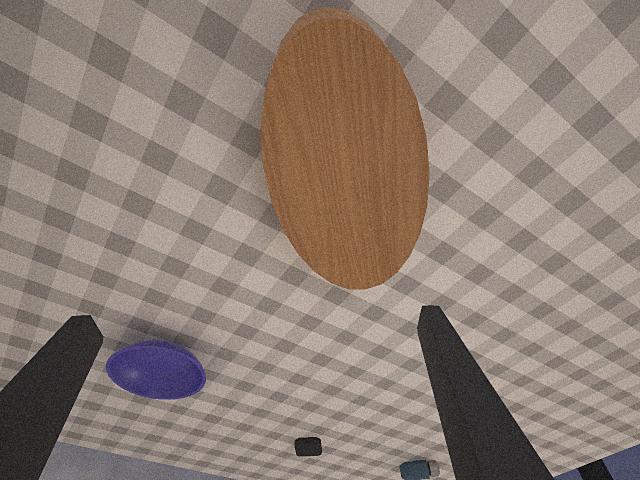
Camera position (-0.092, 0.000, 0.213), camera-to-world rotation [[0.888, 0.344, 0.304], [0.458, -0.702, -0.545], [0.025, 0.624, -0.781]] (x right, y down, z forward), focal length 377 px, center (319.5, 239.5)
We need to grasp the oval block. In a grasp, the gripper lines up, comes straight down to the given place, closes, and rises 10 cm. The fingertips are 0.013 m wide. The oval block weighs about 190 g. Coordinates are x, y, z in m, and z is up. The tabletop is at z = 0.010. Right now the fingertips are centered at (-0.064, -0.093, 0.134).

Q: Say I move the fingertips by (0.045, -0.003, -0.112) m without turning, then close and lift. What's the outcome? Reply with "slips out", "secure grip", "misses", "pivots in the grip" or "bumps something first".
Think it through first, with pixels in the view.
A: Open fingertips: (260, 197) and (433, 193)
Their height above the table: 0.012 m
Way in: clear.
The fingers overlap it by 0.019 m from their tips.
Width at the pads: 0.084 m
Once gripped, the pads press on it about 5° from head-on.
Weight: about 190 g
Center of mass: (346, 172), 0.017 m horizontally from the middle of where it's gripped
The pads can hold that.
Answer: secure grip

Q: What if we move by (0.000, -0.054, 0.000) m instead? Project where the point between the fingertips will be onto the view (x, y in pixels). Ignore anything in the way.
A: (208, 400)

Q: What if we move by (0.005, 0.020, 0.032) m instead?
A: (299, 388)

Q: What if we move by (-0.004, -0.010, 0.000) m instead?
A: (236, 335)

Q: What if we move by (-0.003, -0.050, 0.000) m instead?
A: (204, 394)

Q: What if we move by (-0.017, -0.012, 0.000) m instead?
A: (194, 328)

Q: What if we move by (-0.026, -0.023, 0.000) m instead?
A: (159, 339)

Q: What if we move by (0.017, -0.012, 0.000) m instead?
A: (292, 354)

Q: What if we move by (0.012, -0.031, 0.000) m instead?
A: (257, 378)
